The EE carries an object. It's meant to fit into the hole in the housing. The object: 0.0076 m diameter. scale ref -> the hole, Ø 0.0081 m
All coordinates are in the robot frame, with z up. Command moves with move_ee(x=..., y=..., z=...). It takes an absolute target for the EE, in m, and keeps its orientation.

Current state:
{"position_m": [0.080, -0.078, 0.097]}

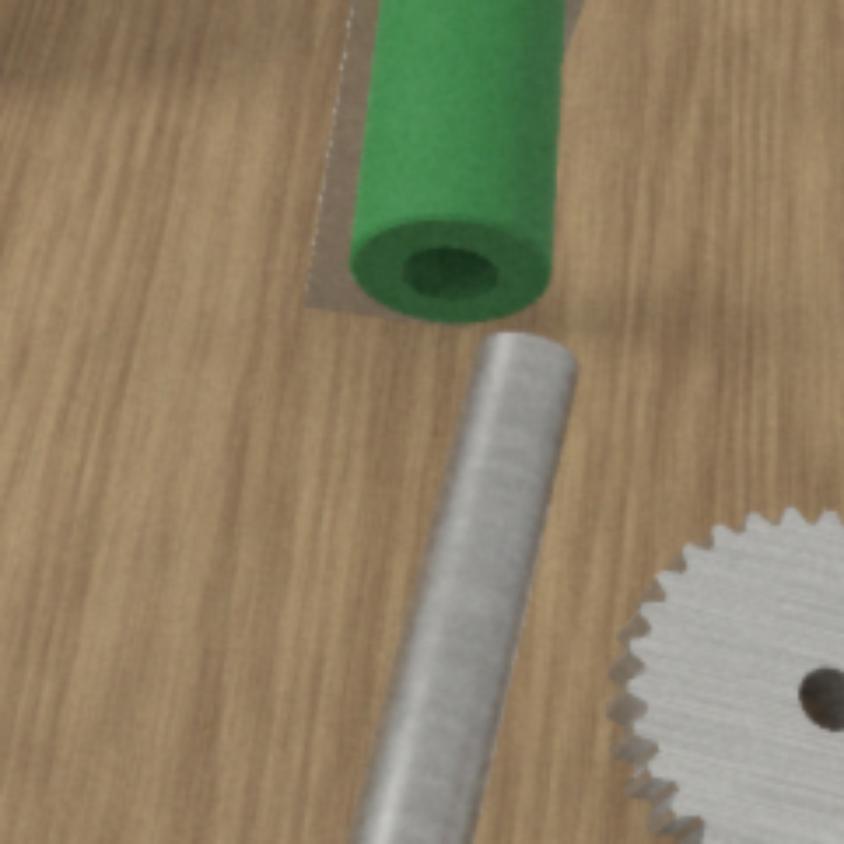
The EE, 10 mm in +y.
move_ee(x=0.080, y=-0.068, z=0.097)
